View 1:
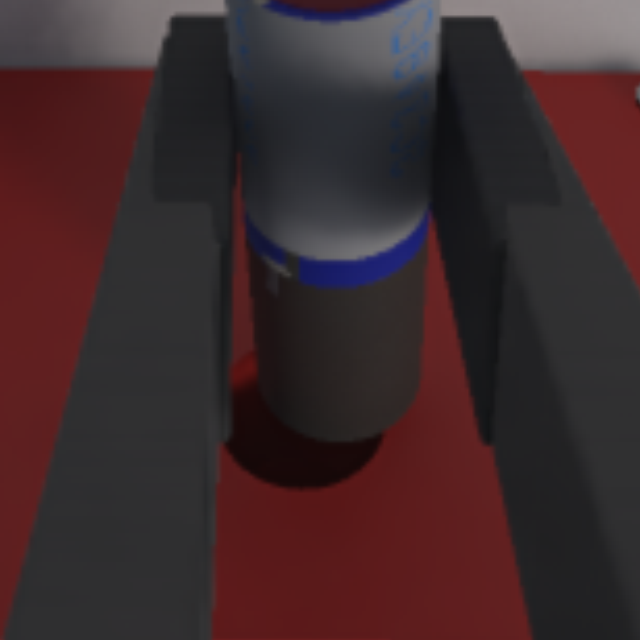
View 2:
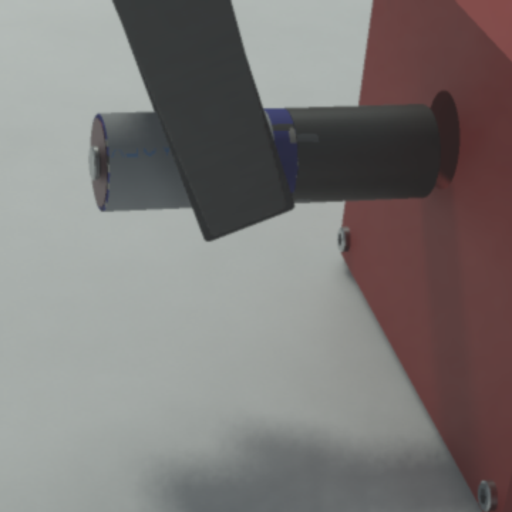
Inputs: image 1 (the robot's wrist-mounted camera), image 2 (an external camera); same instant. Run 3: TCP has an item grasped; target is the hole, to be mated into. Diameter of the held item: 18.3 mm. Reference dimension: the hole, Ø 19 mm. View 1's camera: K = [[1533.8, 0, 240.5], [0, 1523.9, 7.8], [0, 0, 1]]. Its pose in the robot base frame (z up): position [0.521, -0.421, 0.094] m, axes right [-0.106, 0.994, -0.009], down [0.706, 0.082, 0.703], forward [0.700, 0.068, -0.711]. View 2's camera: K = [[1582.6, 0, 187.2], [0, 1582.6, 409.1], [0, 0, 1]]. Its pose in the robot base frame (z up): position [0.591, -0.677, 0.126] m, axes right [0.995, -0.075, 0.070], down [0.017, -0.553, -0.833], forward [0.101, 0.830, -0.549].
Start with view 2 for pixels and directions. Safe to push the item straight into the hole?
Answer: Not yet. Swing the item's rear end 3 deg to the far side, pivoting on its tip. Move the item 2.0 mm toward the top of the picture and 5.6 mm to the near side. Then push it straight in.

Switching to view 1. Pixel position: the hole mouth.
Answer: [300, 411]

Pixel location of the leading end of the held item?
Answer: [338, 369]

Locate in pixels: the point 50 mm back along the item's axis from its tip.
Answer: [333, 64]

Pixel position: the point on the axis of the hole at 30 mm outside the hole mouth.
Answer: [309, 248]

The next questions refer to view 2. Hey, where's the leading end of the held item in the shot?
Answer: [423, 151]

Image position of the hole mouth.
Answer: [442, 140]

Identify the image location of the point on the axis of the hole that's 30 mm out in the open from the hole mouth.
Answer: [291, 141]

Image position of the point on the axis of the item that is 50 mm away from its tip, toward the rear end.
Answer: [176, 160]

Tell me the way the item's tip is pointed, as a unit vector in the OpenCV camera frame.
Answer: [0.97, -0.07, 0.23]

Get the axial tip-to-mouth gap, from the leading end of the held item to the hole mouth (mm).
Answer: 1.7 mm

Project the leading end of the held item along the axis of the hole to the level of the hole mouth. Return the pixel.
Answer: [432, 151]

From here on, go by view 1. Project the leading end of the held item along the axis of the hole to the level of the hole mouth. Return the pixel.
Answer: [338, 378]

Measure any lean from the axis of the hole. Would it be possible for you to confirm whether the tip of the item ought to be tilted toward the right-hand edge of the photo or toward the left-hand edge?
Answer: It ought to be tilted toward the left-hand edge.

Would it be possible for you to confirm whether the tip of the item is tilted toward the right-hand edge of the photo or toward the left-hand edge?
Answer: It is tilted toward the right-hand edge.

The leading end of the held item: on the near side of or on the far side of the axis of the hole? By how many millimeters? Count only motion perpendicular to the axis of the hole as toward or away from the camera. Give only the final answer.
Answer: far side, 4.5 mm

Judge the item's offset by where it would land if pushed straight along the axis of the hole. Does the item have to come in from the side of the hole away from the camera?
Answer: Yes
